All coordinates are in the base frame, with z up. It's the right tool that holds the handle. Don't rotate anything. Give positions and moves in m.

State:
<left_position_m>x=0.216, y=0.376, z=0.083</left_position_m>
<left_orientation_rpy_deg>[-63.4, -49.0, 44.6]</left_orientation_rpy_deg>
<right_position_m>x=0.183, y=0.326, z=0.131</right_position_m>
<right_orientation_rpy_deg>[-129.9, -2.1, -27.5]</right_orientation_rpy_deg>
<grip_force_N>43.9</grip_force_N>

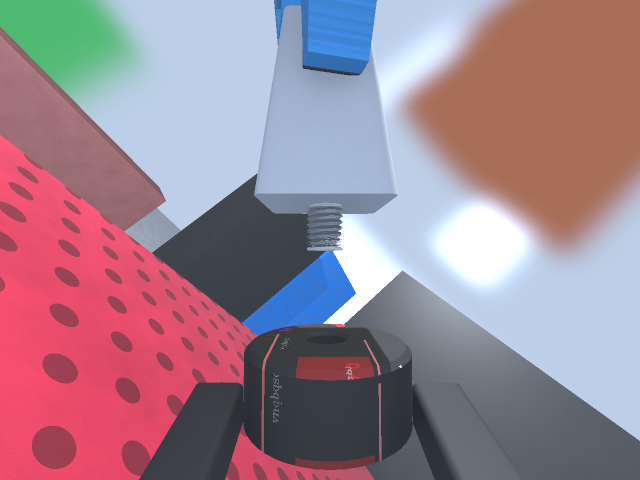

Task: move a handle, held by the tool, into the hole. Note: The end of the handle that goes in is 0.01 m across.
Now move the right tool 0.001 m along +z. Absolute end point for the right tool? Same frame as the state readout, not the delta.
x=0.183, y=0.326, z=0.132
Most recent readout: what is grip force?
43.9 N
